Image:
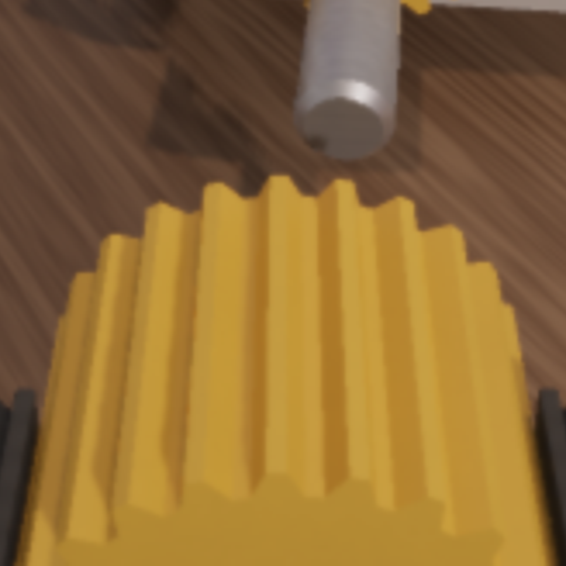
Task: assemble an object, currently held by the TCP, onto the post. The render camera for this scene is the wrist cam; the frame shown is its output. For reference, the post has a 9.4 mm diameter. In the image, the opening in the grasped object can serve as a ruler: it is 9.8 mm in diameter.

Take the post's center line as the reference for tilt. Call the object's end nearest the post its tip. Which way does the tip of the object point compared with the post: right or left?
Left

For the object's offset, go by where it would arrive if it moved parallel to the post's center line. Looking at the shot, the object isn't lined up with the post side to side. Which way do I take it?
Right

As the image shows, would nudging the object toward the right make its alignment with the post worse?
No
